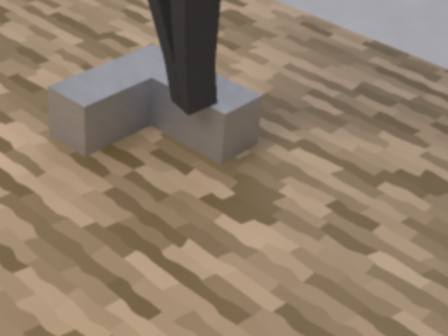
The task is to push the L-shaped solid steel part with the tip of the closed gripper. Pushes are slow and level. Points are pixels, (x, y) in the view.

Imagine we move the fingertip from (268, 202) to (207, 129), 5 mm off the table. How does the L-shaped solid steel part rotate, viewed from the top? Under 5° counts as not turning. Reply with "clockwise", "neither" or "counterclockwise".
counterclockwise
